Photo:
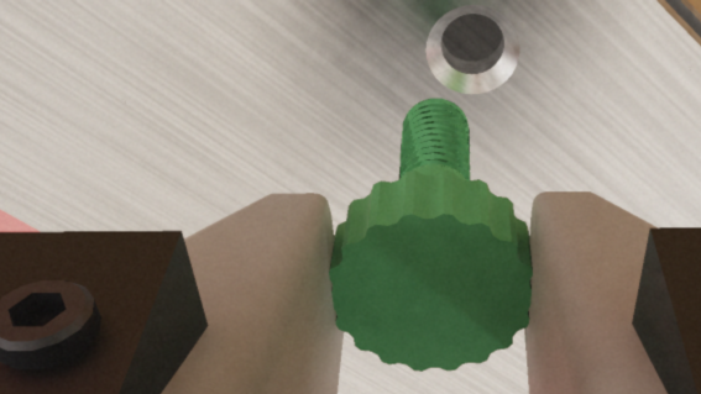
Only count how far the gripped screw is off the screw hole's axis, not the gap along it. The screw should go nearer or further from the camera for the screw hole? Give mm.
Nearer, 2.1 mm.
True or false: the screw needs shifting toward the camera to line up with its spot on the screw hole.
True
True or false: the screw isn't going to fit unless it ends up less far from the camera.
True
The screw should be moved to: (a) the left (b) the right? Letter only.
b
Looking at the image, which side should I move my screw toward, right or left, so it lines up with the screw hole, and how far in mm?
Right, 4.6 mm
